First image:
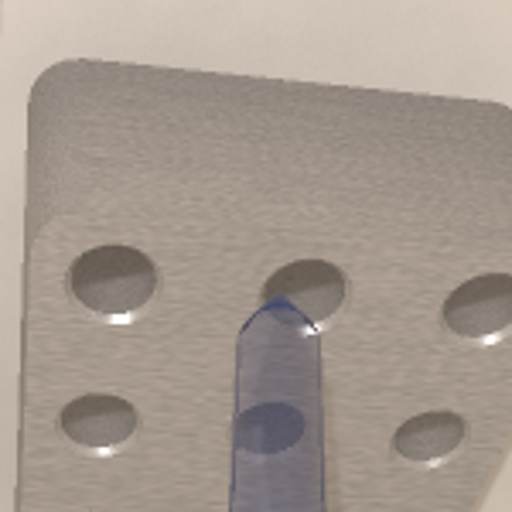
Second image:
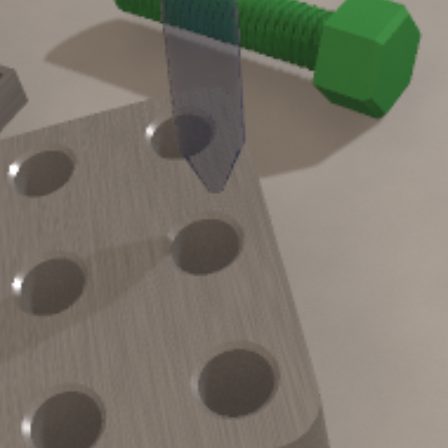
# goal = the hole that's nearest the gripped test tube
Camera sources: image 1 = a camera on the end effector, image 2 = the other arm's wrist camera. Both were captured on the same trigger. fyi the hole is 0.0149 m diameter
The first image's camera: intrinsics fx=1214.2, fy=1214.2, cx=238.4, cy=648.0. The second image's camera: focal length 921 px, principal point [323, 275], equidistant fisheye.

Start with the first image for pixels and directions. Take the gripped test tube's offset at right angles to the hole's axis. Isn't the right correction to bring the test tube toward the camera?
No
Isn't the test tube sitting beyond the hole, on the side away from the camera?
No
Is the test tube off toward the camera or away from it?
toward
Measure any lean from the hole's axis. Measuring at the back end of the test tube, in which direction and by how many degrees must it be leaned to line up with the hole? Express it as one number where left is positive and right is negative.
-6°
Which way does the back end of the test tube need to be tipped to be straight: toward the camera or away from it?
The back end needs to be tipped away from the camera.
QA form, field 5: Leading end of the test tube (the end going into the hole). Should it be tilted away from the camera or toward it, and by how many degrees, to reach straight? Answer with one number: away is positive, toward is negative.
-10°
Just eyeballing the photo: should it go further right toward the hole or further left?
It should go further right.
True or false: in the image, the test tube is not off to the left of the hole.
False
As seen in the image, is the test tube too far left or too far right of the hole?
Too far left
